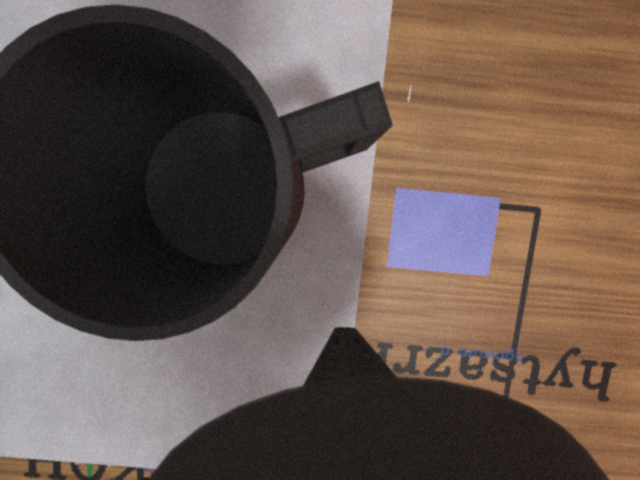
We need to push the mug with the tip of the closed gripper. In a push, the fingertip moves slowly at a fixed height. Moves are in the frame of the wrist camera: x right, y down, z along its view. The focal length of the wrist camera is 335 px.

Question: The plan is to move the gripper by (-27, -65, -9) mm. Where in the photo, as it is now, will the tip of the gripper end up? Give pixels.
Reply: (262, 140)

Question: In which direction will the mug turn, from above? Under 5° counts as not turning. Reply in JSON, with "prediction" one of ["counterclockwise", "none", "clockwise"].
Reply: {"prediction": "counterclockwise"}

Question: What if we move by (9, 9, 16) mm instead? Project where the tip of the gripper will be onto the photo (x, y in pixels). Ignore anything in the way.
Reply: (363, 348)
